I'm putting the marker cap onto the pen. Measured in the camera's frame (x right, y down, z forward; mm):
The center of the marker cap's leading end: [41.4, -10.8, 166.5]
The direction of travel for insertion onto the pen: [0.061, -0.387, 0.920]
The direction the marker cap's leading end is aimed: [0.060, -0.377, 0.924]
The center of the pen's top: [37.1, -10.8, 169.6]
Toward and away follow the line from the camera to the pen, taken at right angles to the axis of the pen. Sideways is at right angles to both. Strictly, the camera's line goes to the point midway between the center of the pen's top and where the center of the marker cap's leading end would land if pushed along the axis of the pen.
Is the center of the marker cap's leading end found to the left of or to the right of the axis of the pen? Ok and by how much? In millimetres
Right, 5 mm
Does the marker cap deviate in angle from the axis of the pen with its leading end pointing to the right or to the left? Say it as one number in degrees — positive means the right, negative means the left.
0
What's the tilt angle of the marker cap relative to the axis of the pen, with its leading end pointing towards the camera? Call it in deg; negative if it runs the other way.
-1
